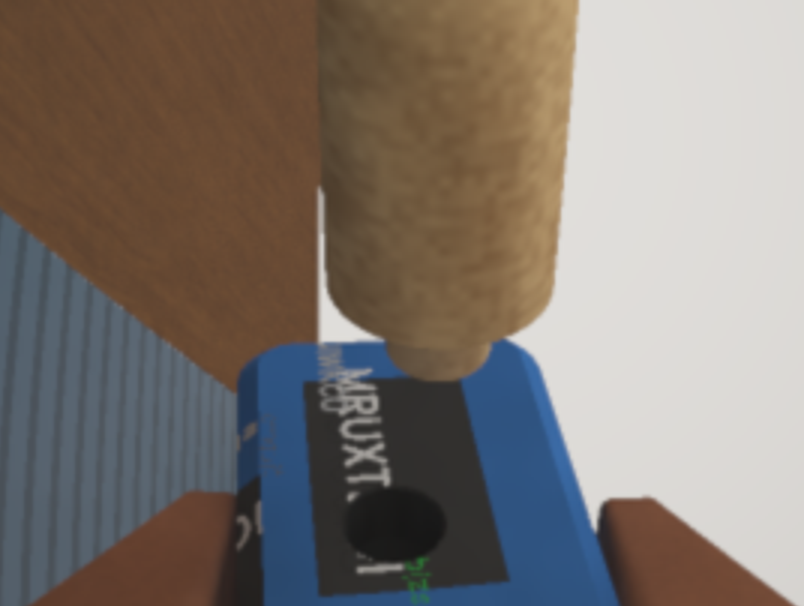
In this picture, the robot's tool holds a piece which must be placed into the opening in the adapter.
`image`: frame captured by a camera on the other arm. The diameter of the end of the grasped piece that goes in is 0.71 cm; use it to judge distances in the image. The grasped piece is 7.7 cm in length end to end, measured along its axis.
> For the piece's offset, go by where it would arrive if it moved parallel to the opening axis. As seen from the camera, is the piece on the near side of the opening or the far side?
far

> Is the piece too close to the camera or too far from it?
Too far

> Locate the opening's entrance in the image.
[393, 523]

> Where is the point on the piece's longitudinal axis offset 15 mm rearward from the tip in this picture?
[443, 157]

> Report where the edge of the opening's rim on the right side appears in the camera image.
[443, 525]

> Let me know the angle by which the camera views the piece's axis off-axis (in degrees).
50.9°

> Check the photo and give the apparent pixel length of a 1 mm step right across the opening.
13.6

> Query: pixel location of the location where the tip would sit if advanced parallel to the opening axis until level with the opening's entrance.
[430, 488]

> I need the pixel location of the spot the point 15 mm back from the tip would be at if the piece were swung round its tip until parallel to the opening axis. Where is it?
[448, 158]

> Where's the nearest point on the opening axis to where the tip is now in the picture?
[396, 383]
